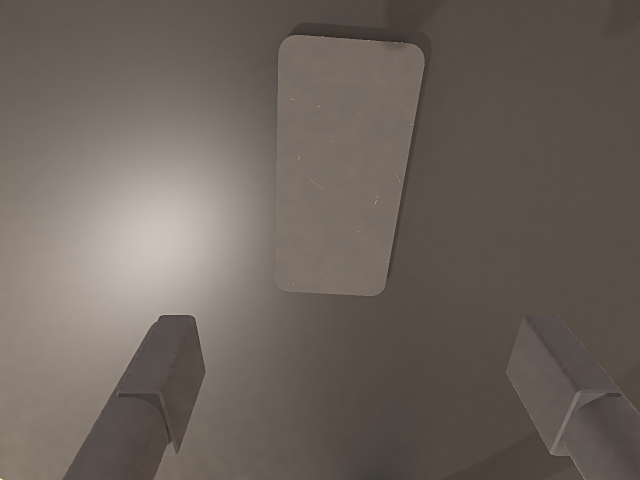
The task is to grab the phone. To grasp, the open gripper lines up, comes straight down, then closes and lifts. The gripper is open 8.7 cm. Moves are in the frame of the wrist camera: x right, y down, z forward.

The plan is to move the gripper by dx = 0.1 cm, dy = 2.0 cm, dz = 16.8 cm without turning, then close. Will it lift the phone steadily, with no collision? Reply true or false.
false

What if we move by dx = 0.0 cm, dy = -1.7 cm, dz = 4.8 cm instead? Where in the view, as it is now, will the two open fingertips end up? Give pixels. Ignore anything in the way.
(237, 272) and (454, 271)

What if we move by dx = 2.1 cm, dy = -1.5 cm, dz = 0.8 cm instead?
(281, 286) and (570, 286)

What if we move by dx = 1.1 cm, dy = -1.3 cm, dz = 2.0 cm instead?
(253, 290) and (515, 290)

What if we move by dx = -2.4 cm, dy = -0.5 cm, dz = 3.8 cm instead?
(168, 304) and (398, 304)
